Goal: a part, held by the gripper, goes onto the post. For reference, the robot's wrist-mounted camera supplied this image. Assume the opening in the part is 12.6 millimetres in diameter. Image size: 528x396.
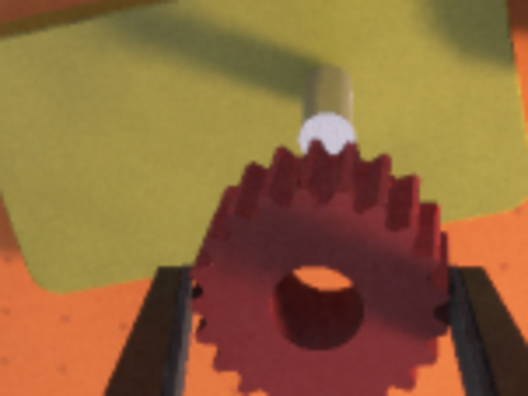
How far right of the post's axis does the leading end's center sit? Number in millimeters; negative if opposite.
+0.2
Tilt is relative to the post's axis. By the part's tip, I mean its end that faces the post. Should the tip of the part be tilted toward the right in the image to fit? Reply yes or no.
no
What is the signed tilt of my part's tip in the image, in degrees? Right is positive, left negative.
5°
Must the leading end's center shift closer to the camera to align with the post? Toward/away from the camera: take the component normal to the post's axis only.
no
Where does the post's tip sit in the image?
(326, 139)
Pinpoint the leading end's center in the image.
(327, 251)
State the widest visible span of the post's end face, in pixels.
55
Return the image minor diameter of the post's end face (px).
51
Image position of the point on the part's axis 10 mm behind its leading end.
(321, 283)
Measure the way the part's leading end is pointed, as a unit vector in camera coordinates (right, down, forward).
[0.17, -0.43, 0.89]
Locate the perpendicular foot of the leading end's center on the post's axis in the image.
(326, 287)
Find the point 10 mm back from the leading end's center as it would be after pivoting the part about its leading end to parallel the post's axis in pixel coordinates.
(327, 284)
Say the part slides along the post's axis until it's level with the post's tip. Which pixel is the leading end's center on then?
(327, 109)
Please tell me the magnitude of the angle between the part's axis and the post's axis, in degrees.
5
